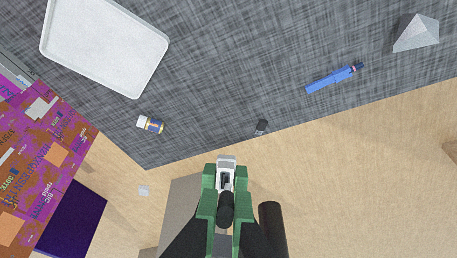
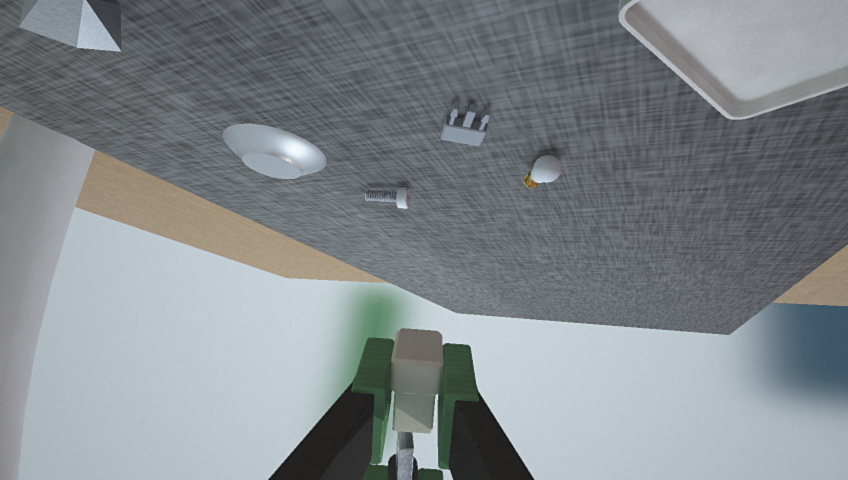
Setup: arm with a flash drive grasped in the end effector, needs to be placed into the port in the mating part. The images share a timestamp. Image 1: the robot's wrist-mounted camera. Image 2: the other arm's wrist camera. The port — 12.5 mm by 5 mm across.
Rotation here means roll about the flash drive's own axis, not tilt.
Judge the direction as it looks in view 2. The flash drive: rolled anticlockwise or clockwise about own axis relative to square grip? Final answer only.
anticlockwise
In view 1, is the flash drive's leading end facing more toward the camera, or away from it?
away
